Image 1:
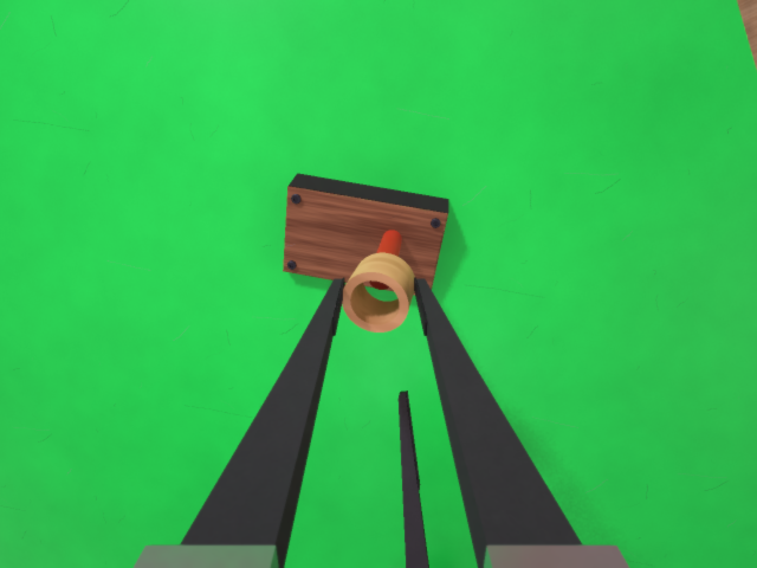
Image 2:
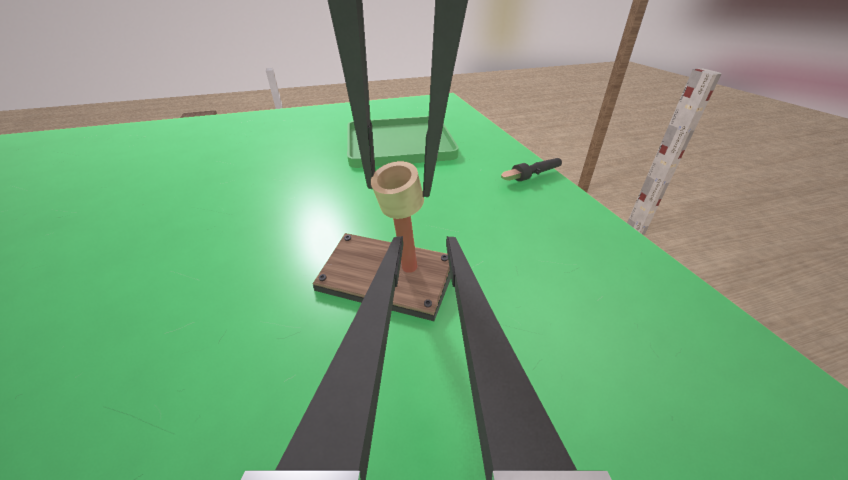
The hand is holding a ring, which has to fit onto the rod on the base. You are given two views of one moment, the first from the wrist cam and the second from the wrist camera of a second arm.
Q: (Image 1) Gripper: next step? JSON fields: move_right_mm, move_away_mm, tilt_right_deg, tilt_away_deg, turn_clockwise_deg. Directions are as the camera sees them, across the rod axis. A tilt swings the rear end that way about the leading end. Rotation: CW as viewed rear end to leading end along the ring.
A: {"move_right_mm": -1.9, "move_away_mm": -0.3, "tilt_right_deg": 5, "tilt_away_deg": -5, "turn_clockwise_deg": 0}
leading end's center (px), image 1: (384, 281)
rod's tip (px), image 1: (380, 278)
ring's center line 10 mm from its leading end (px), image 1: (379, 292)
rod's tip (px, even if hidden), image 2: (399, 203)
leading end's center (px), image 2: (402, 202)
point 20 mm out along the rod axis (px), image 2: (395, 174)
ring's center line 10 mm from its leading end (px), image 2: (398, 189)
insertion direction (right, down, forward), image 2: [0.07, 0.67, 0.74]
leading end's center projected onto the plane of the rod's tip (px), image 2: (402, 204)
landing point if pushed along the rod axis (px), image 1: (385, 279)
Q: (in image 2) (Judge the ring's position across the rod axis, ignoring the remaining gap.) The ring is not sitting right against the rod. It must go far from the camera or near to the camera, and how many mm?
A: Far from the camera, by 1.2 mm.
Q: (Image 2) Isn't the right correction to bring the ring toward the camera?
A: No
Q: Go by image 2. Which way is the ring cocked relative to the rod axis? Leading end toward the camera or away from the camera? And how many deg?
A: 2° away
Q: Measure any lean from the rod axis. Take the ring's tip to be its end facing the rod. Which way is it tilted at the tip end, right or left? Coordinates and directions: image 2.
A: right
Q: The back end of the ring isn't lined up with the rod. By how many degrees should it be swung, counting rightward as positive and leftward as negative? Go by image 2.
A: +7°
